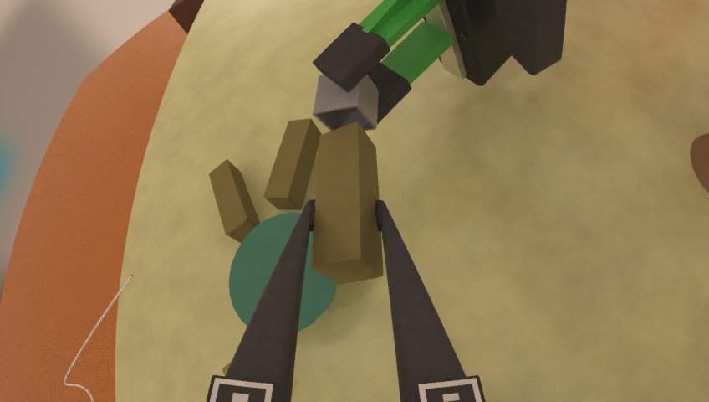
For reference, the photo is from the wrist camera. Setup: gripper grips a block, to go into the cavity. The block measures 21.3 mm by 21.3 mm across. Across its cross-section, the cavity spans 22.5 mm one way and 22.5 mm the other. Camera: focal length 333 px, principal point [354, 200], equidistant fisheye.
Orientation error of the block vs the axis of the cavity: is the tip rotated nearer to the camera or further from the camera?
further
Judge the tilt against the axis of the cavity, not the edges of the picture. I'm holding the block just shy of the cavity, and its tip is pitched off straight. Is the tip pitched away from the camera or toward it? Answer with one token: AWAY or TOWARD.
AWAY
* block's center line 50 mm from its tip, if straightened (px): [339, 236]
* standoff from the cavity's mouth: 8 mm
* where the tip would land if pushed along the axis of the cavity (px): [349, 126]
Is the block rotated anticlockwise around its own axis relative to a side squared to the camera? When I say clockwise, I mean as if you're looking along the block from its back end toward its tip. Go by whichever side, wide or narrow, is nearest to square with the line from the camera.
yes
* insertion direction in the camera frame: [0.08, -0.96, 0.25]
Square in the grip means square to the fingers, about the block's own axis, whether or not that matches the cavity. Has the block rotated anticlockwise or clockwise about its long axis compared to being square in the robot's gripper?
anticlockwise
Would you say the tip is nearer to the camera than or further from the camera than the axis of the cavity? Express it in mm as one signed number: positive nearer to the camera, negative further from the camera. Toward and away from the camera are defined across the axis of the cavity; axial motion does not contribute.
-5
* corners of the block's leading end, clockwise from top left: [322, 134], [356, 121], [373, 145], [341, 156]
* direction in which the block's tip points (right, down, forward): [-0.01, -0.84, 0.55]
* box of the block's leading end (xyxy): [322, 121, 373, 156]
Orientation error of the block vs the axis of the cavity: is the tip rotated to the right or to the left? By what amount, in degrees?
left, 4°
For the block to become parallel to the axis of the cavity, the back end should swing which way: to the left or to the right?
left
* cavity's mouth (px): [345, 121]
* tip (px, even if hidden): [348, 140]
